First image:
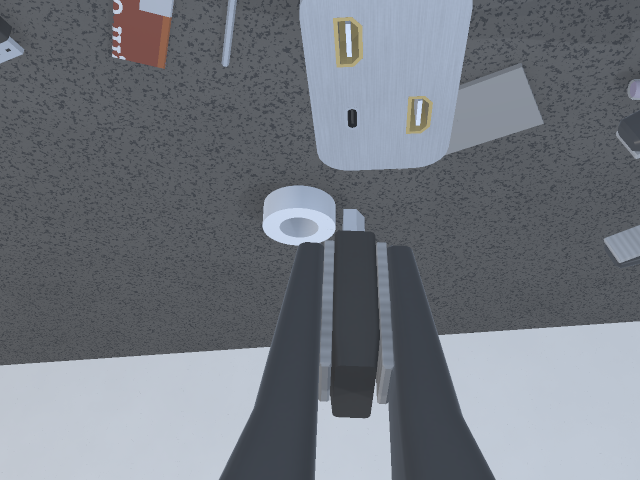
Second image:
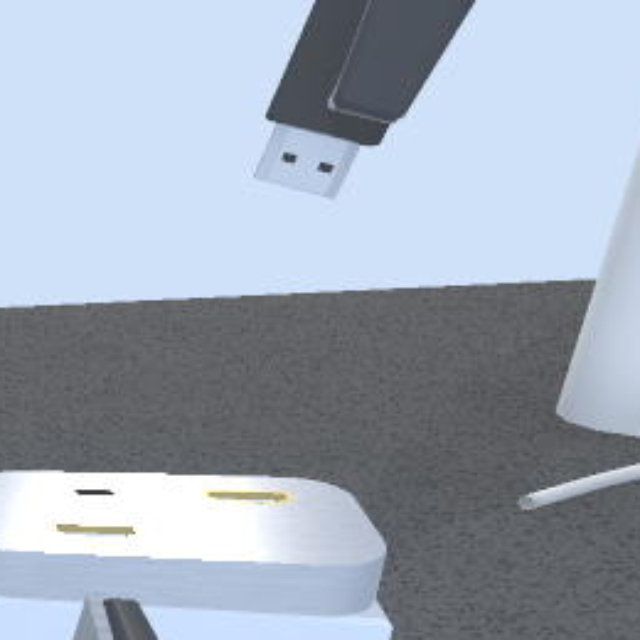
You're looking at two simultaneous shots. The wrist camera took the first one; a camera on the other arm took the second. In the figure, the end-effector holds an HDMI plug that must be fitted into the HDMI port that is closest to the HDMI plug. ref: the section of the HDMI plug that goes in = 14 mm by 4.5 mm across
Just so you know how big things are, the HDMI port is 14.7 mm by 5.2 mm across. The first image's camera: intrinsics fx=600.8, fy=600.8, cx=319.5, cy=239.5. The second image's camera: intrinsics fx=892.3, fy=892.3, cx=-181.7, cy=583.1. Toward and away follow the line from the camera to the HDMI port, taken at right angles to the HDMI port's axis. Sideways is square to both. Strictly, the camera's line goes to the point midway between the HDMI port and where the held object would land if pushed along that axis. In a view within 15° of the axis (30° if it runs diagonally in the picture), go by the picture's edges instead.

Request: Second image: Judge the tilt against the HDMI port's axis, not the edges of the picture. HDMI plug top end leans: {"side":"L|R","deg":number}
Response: {"side":"R","deg":17}
